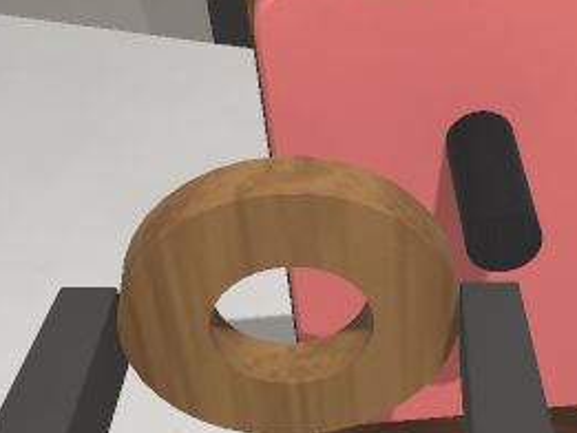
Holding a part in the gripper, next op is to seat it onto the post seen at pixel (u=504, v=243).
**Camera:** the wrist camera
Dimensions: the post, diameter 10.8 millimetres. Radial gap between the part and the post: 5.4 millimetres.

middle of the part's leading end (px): (290, 288)
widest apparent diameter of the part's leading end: 330 px
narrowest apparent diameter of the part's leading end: 240 px
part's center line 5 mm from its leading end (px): (291, 314)
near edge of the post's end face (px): (503, 213)
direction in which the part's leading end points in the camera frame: [-0.10, -0.70, 0.70]
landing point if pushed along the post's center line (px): (290, 269)
